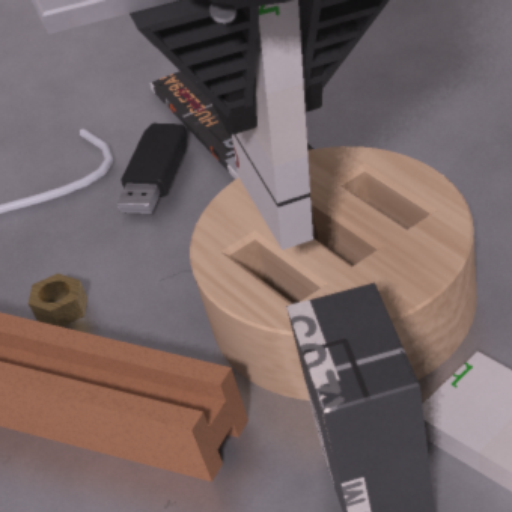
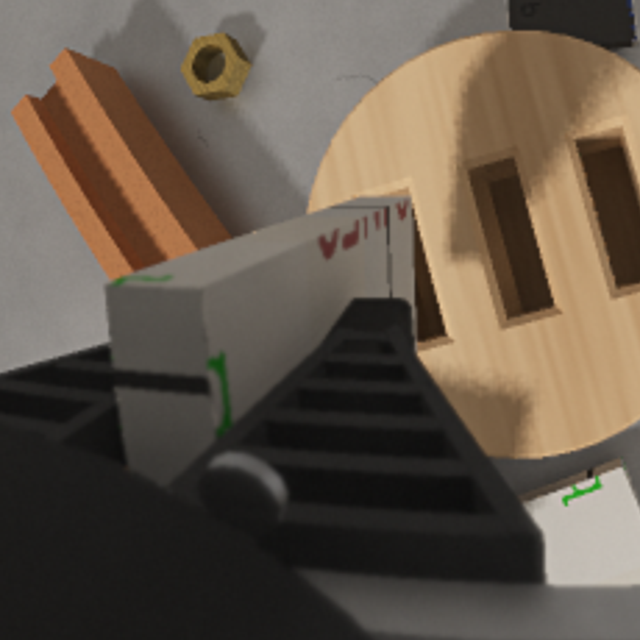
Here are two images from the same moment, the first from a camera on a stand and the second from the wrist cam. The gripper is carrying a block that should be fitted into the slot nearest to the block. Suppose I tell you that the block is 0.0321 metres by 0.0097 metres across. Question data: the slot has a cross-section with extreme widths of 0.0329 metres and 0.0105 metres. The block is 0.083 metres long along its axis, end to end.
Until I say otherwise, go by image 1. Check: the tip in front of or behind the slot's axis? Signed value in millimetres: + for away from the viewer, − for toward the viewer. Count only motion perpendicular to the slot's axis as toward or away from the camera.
-2.0
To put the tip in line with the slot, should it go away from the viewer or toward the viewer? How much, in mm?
2.0 mm away
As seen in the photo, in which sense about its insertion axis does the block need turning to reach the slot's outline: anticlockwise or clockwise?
anticlockwise
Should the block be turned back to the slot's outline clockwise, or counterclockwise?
counterclockwise
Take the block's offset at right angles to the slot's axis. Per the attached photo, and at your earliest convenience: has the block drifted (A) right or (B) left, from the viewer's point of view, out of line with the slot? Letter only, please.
A
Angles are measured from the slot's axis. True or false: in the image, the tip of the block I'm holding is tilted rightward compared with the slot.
False
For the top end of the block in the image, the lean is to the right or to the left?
right
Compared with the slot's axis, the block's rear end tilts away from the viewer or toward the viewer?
Toward
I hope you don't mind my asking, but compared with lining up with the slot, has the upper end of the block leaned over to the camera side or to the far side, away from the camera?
Camera side
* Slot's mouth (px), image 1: [273, 267]
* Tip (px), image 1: [274, 207]
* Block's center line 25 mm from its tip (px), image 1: [268, 144]
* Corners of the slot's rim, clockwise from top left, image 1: [227, 251], [254, 235], [319, 283], [293, 301]
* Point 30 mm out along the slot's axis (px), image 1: [253, 191]
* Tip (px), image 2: [388, 284]
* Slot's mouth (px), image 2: [402, 267]
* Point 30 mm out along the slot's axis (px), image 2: [357, 267]
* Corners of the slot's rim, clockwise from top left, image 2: [361, 199], [406, 186], [446, 336], [399, 348]
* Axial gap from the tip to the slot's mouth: 24.4 mm
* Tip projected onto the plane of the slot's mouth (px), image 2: [421, 282]
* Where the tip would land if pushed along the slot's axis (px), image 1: [289, 268]
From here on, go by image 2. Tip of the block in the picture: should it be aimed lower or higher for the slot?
lower
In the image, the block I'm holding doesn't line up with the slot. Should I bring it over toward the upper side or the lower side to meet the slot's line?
upper
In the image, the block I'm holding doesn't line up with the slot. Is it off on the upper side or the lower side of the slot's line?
lower
